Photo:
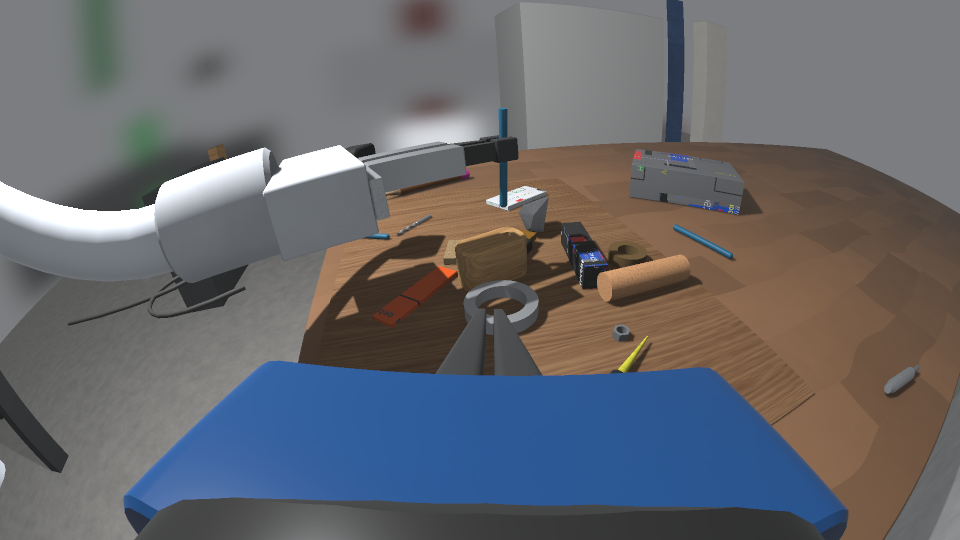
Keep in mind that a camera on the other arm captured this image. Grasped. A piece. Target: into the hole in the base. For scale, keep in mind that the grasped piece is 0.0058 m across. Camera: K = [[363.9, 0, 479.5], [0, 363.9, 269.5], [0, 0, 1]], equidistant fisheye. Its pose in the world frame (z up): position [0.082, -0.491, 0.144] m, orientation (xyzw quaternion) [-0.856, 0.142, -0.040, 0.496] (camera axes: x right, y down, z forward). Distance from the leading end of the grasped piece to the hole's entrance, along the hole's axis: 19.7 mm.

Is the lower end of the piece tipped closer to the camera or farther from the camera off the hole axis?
farther
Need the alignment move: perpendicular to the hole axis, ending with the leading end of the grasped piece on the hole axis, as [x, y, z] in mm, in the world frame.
[0.9, -4.0, 0.0]
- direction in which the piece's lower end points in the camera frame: [0.03, 0.82, 0.57]
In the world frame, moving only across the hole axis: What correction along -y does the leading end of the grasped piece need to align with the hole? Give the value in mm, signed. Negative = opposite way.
4.0
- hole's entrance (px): (507, 233)
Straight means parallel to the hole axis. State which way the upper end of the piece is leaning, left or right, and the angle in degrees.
Right, 3 degrees
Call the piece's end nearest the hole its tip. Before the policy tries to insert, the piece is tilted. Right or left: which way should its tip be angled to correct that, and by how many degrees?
Right, 3 degrees
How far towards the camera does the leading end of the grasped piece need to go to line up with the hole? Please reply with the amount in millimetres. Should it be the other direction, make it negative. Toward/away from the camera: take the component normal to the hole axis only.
3.5
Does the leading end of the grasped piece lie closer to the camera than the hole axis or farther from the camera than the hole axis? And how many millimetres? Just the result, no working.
3.5 mm farther
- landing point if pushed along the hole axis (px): (504, 231)
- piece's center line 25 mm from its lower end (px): (503, 174)
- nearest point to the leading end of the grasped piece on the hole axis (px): (506, 208)
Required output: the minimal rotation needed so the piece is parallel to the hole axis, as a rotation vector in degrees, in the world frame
[-5, -1, 0]
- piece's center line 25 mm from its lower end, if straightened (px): (501, 174)
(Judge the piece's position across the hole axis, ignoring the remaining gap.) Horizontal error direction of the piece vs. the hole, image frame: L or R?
L
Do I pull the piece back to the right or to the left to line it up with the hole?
right
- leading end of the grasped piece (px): (503, 207)
